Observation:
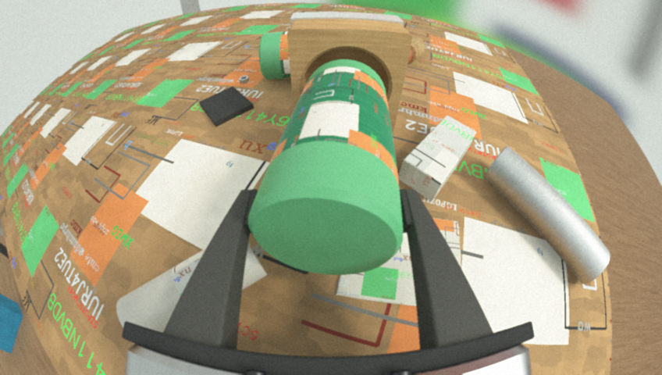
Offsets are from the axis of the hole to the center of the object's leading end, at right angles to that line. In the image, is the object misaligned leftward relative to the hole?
Yes

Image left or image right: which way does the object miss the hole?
Image left

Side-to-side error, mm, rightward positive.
-1.0 mm

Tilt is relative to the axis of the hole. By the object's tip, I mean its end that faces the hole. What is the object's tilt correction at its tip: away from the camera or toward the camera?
The tip needs 6° toward the camera.

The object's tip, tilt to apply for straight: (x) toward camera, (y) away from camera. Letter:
x

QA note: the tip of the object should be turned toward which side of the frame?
Left
